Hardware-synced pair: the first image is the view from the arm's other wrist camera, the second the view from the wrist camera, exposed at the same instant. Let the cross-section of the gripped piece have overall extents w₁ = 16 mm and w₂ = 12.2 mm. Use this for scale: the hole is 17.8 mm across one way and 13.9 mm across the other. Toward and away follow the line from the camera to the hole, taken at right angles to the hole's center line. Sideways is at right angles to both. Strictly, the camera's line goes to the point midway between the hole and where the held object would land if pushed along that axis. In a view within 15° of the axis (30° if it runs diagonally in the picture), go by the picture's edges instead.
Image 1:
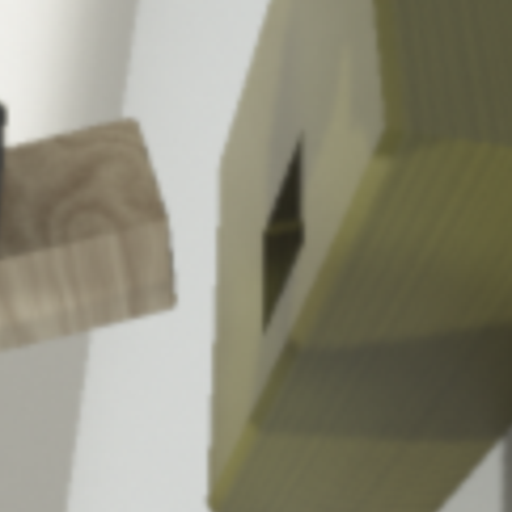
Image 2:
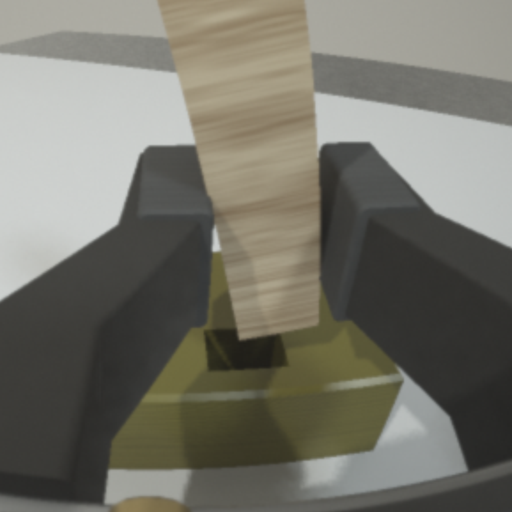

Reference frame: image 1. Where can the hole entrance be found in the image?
[281, 238]

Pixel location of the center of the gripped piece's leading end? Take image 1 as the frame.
[158, 214]

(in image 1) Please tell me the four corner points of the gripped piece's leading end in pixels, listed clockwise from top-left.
[139, 123], [169, 218], [177, 301], [150, 212]

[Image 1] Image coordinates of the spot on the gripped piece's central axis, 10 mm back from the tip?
[56, 239]

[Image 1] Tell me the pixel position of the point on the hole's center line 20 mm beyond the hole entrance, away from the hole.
[84, 211]

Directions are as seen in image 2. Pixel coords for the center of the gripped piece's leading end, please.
[274, 309]

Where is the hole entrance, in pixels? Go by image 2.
[245, 347]

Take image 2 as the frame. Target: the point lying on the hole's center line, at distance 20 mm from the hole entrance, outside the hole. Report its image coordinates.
[254, 276]

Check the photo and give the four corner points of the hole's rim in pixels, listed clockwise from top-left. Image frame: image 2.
[203, 329], [277, 325], [289, 366], [208, 371]

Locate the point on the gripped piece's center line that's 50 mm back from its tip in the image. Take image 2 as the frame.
[250, 115]

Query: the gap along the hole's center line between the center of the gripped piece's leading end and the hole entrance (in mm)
13.1 mm

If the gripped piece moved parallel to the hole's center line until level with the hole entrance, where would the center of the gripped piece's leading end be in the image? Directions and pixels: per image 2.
[267, 354]

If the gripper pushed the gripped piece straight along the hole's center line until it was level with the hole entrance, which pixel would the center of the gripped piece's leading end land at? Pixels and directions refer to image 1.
[292, 233]

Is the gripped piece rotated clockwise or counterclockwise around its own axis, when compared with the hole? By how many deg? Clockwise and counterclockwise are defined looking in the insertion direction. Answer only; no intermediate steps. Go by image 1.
clockwise, 1.7°

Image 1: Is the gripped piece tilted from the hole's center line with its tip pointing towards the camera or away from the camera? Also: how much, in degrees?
away, 0.1°

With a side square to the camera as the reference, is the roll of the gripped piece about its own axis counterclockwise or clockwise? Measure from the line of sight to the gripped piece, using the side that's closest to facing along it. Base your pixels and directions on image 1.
counterclockwise

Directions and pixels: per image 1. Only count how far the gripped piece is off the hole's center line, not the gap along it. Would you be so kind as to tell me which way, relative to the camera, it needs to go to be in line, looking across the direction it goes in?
Away from the camera

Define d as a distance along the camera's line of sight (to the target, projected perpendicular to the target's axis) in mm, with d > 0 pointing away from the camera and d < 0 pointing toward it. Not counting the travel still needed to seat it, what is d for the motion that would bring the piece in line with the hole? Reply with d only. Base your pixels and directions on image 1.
5.3

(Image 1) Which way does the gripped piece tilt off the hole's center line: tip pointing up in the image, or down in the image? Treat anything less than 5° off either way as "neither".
up

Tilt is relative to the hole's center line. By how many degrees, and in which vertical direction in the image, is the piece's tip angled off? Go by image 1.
21.6° up

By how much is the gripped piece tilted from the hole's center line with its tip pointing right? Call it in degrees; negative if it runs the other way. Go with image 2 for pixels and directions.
7.9

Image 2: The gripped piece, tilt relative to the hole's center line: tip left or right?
right
